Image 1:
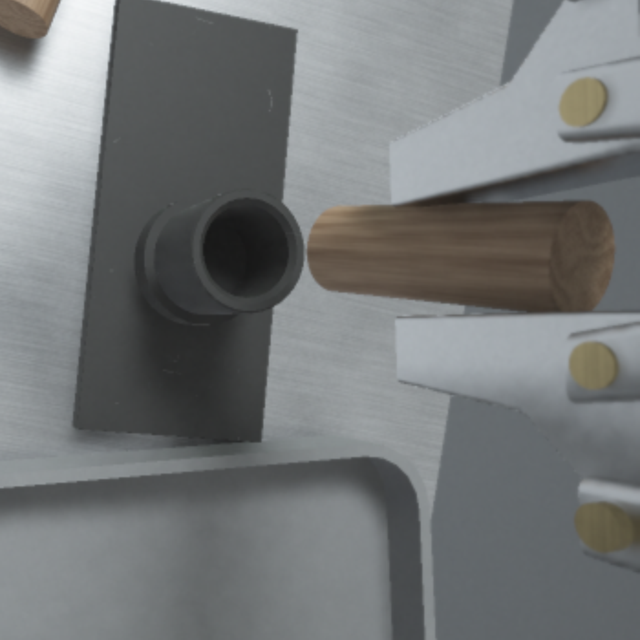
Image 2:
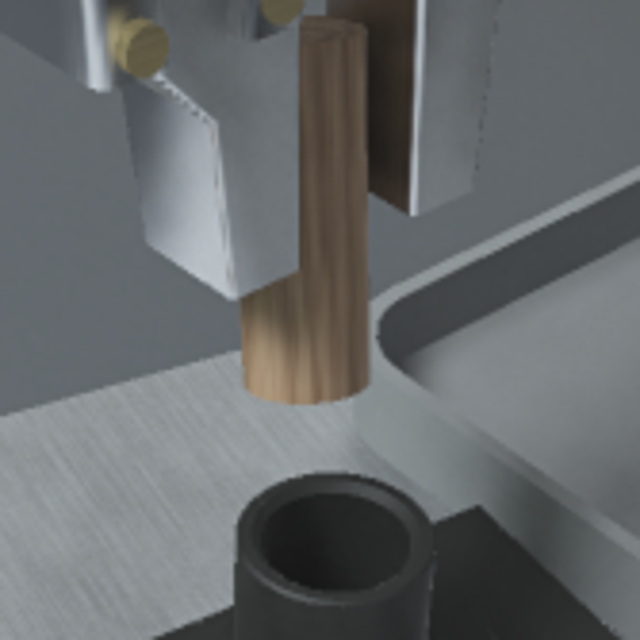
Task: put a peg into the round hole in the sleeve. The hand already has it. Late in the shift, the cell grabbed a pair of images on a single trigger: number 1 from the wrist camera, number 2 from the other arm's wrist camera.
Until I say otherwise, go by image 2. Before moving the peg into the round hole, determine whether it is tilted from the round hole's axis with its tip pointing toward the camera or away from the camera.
toward
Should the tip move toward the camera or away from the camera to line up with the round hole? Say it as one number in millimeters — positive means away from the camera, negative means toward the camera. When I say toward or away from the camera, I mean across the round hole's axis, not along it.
-6.3
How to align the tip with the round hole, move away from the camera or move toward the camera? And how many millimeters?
6.3 mm toward
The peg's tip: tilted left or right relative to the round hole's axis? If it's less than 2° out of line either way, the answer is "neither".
right
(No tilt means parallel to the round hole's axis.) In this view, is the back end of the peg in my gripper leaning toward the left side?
Yes
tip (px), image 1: (337, 248)
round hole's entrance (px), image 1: (249, 250)
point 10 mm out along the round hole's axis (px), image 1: (278, 244)
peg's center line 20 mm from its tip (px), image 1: (456, 253)
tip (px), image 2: (306, 381)
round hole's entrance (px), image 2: (336, 534)
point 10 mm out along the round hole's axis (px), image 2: (340, 461)
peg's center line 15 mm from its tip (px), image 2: (302, 239)
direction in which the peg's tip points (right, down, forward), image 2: [0.02, 0.86, 0.51]
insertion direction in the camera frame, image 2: [-0.05, 0.68, 0.73]
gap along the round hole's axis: 15.3 mm
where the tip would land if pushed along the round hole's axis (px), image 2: (301, 494)
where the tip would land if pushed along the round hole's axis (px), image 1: (287, 257)
